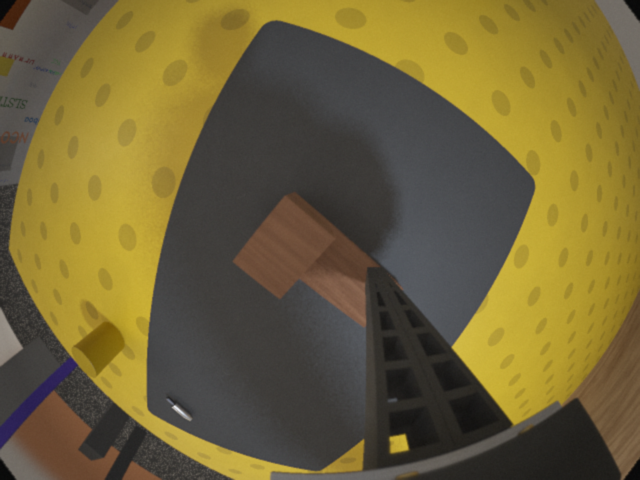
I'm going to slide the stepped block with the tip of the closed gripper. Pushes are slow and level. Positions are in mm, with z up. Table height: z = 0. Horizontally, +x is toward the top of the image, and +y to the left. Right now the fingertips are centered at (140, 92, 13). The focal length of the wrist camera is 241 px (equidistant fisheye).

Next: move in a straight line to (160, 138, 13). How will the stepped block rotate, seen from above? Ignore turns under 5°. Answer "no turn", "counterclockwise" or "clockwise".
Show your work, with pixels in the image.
The push goes from (373, 276) to (296, 245).
In the image, it goes mostly left.
The center of mass is at (309, 252).
The push's line passes through the center of mass.
Pushing left, through the center of mass, slides it with almost no turn.
Answer: no turn
